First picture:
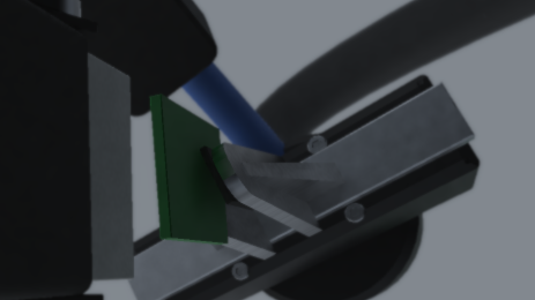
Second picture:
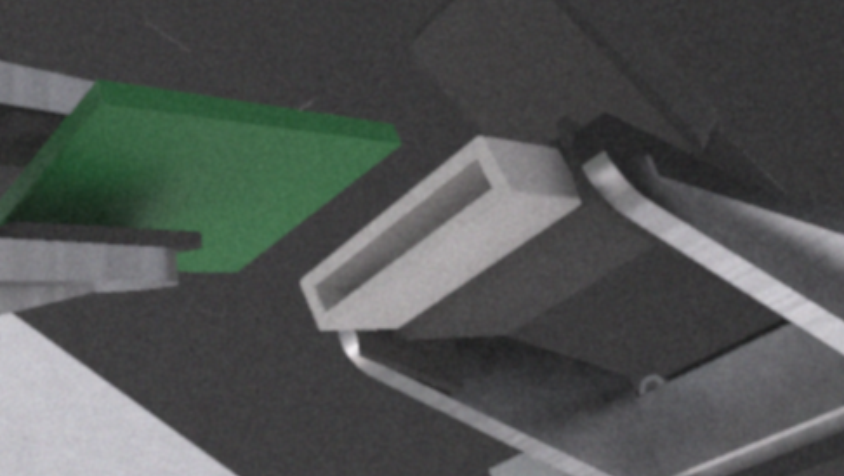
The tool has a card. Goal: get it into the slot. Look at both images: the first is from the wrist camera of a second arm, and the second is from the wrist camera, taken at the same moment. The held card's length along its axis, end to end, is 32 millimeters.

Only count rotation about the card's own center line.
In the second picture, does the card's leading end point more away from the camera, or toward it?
away
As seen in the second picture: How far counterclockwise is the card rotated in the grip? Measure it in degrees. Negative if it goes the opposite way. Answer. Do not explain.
22
